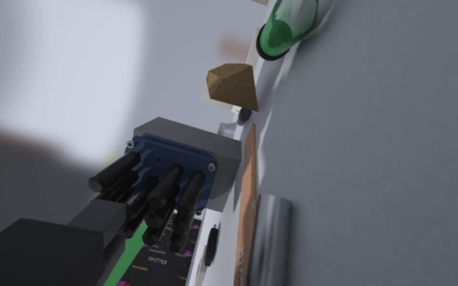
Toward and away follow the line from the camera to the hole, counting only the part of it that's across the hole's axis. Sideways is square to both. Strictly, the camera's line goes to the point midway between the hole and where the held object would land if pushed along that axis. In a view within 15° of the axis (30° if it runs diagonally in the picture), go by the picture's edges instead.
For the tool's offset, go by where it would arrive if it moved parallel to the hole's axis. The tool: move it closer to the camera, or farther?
Closer
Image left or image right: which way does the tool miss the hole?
Image right
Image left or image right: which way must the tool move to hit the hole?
Image left
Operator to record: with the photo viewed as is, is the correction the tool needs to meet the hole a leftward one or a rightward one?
Leftward
